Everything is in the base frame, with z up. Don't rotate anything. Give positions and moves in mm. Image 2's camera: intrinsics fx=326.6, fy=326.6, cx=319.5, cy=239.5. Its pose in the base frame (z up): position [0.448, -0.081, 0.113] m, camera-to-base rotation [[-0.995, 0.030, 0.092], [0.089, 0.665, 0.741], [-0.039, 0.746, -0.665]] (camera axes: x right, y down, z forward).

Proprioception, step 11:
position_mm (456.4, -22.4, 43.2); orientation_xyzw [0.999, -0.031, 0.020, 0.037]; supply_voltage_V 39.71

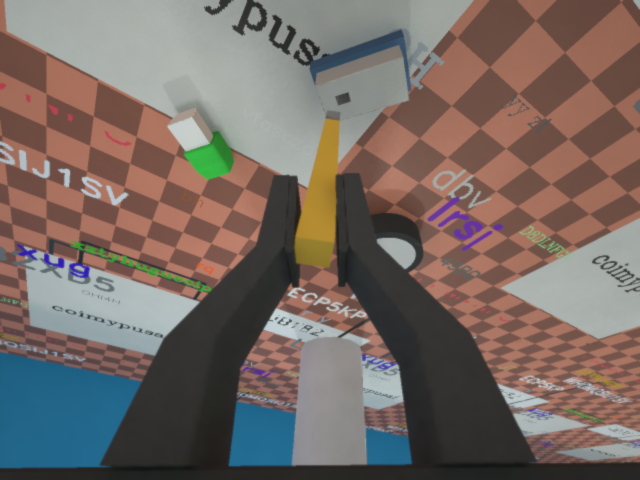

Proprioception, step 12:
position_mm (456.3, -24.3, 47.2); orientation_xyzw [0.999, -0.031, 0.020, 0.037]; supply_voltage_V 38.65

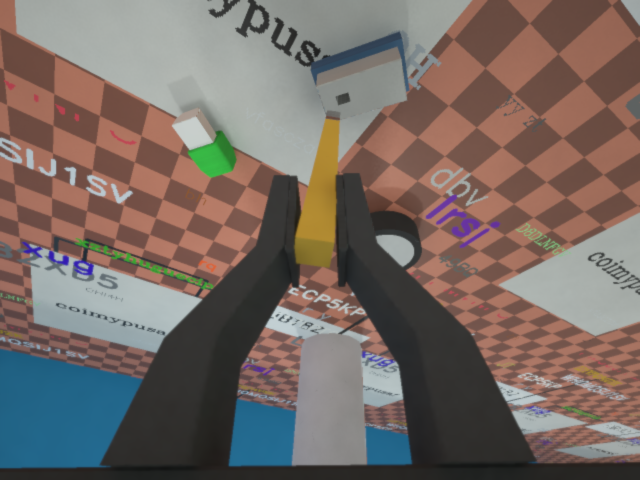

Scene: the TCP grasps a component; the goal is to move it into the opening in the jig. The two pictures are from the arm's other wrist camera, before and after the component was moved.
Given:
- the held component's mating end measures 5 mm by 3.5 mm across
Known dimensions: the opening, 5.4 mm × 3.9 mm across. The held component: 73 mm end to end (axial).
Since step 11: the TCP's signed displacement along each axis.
(-0.1, -1.9, 4.0)
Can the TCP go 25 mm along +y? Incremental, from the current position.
(0.0, 25.0, 0.0)
